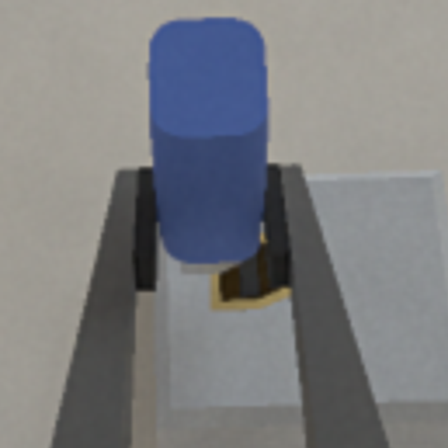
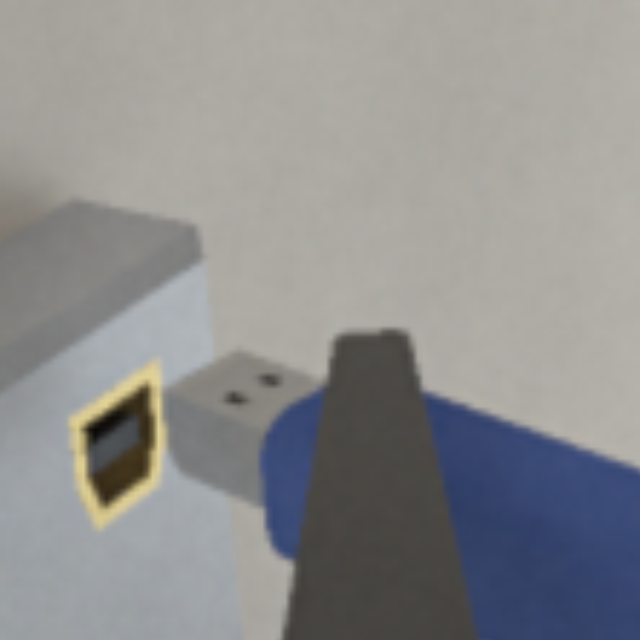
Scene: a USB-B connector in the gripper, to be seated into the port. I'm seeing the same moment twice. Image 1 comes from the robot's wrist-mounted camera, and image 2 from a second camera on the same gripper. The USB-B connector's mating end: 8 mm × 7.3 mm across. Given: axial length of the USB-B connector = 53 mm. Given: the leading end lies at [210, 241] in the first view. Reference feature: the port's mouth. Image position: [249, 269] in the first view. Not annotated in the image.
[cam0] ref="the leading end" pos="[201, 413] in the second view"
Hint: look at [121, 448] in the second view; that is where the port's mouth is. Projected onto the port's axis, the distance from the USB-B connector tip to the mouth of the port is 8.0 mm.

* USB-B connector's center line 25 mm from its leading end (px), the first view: [209, 174]
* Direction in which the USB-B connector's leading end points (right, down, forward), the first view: [0.05, 0.50, 0.86]
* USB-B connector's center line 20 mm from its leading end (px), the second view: [406, 495]
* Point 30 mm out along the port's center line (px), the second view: [463, 542]
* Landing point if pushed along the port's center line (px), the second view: [115, 390]
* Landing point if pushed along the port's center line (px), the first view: [211, 270]

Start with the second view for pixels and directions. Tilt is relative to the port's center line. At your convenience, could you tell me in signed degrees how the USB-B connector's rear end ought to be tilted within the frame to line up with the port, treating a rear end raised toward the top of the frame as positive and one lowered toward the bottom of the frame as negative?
+5°

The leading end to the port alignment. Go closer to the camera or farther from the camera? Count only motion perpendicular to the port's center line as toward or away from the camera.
Farther

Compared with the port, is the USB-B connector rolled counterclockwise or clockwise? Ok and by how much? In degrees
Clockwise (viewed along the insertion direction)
1 deg clockwise

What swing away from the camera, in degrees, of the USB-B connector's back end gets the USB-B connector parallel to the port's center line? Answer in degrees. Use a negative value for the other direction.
8

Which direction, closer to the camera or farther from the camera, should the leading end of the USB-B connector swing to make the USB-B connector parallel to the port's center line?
Closer

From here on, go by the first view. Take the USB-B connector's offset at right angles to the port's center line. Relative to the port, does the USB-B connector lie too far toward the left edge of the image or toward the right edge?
It lies too far toward the left edge.
